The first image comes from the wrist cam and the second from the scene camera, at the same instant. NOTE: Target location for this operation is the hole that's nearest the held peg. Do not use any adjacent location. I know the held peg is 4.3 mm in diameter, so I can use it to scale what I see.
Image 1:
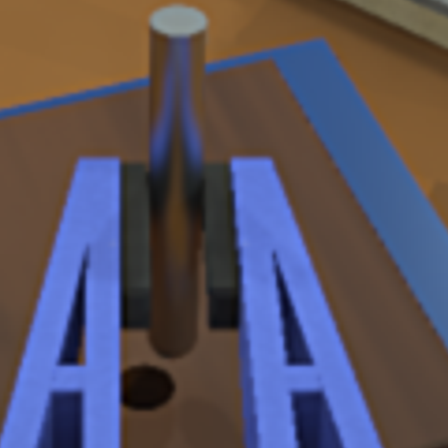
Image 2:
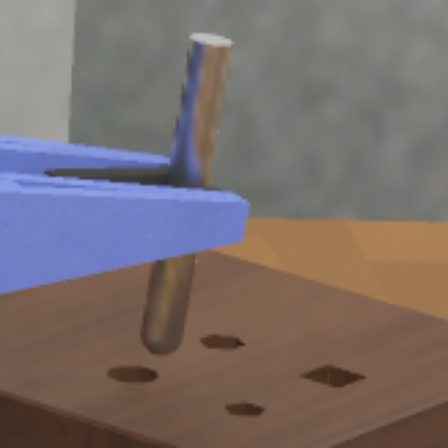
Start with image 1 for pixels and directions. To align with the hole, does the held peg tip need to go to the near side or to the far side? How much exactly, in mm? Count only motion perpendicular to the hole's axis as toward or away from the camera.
near side, 1.4 mm

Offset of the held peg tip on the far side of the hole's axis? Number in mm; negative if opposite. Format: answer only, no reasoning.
1.4

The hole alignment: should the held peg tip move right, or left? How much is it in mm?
left, 2.4 mm

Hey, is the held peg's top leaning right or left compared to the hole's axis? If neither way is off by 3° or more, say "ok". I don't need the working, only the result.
ok

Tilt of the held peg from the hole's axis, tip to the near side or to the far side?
near side

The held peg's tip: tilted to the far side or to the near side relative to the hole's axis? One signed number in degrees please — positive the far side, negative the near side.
-6
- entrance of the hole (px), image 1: [144, 387]
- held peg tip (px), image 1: [172, 352]
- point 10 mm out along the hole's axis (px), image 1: [141, 303]
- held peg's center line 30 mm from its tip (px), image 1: [177, 52]
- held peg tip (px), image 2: [158, 354]
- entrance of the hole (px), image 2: [132, 374]
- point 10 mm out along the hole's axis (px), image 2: [137, 280]
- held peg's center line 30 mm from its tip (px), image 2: [206, 67]
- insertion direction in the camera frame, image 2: [-0.04, 0.93, 0.36]
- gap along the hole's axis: 2.7 mm
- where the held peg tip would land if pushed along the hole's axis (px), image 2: [157, 379]
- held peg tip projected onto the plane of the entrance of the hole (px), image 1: [172, 375]
